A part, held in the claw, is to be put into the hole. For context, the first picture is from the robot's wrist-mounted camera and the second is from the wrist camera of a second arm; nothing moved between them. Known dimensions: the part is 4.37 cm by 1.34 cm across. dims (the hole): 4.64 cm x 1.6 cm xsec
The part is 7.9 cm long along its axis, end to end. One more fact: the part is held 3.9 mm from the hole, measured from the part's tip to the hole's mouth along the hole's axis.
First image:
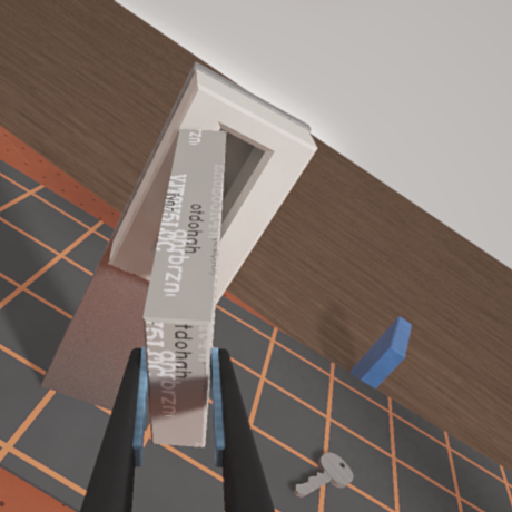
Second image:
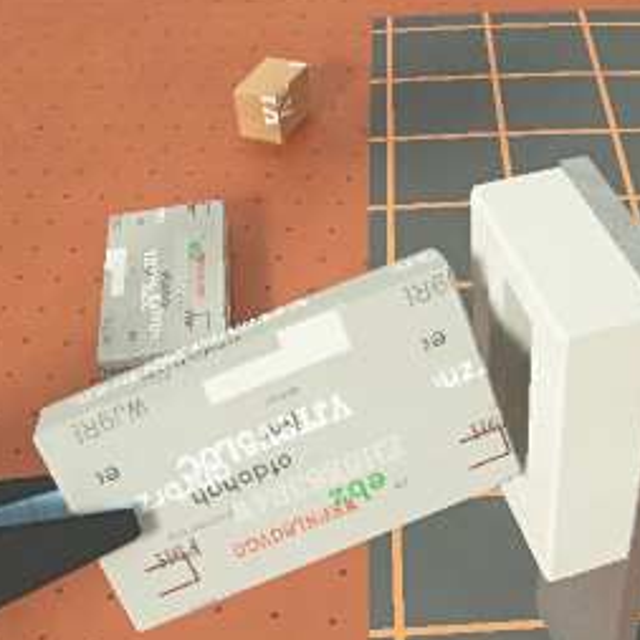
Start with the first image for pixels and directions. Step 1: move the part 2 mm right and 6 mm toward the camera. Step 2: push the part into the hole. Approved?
Not yet. That move goes the wrong way. Tilt the part's tail end 5.6 degrees right and 8.4 degrees toward the camera, pivoting on its tip. Roll it 26.3 degrees clockwise, as seen from its tail end. Move the part 2 mm right and 6 mm away from the camera. Then slide it straight in.
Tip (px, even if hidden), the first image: (201, 194)
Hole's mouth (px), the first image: (207, 205)
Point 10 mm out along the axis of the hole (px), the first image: (208, 218)
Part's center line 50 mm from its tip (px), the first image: (188, 302)
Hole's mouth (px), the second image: (508, 386)
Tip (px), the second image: (480, 361)
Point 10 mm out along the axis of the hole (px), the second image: (458, 400)
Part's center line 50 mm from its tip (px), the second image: (229, 464)
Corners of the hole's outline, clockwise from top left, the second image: (493, 265), (527, 324), (522, 495), (493, 437)
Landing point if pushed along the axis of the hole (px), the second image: (500, 356)
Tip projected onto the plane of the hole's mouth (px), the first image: (201, 189)

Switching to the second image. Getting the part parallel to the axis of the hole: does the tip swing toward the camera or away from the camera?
Away

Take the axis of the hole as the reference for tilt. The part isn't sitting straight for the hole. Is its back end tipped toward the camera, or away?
Away
